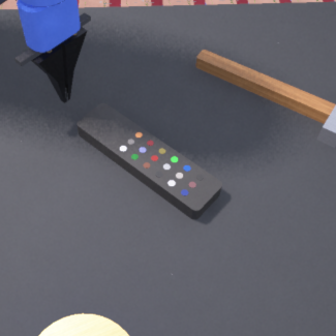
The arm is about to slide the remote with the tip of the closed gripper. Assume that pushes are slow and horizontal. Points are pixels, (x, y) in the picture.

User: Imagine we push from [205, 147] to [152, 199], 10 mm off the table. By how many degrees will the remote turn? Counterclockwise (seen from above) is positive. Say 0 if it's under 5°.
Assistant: -37
